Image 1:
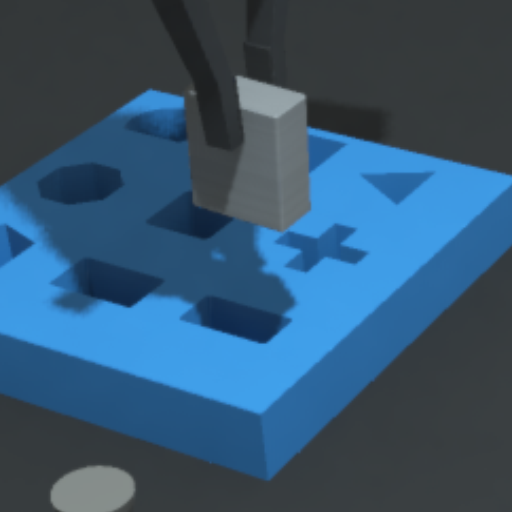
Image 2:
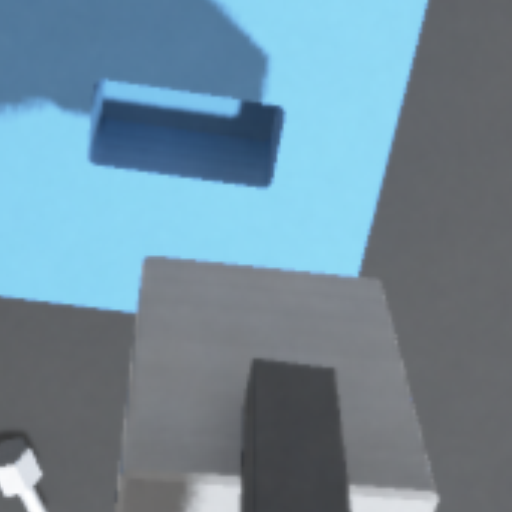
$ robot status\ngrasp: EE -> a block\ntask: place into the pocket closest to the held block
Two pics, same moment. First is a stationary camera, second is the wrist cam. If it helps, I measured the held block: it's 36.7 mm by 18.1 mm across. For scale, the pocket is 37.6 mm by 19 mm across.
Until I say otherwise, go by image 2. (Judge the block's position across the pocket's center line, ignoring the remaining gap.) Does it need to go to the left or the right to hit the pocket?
left
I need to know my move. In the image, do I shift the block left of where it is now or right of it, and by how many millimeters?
Left of it, 14.5 mm
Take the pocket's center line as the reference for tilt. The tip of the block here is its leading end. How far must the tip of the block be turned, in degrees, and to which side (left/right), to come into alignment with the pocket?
3 degrees, right
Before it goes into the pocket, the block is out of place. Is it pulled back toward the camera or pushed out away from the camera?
Pushed out
